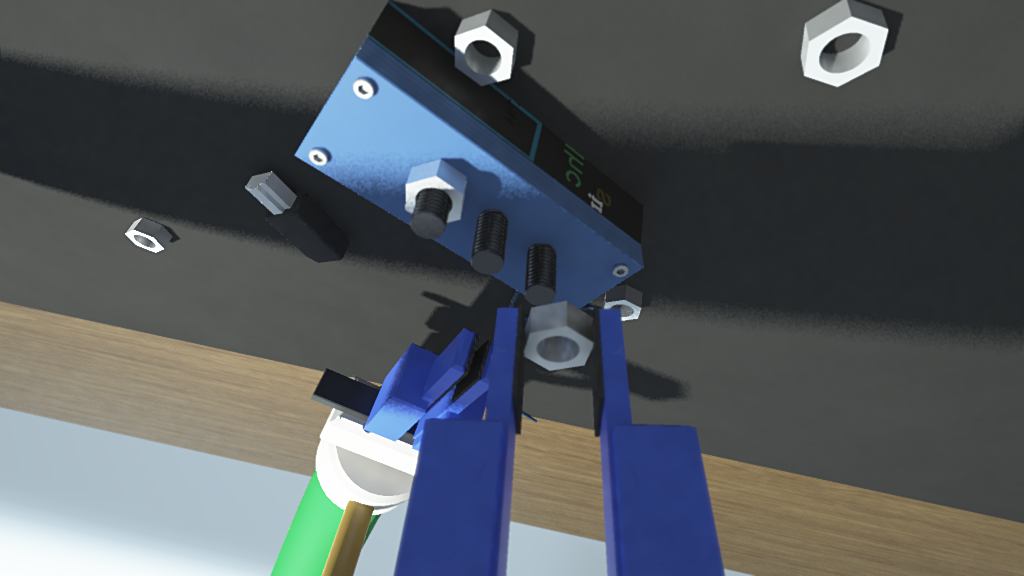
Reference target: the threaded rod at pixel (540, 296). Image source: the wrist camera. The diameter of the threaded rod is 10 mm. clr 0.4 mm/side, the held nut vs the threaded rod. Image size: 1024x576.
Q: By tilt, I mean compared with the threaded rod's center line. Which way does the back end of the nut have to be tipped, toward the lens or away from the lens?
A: Away from the lens
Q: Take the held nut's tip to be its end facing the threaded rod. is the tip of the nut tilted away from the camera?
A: yes
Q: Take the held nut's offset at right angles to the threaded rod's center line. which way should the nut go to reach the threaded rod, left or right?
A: left
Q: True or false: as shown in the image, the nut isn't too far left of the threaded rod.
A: True
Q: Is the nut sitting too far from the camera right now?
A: No
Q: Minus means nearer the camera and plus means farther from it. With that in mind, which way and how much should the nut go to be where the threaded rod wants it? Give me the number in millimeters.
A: +13.6 mm
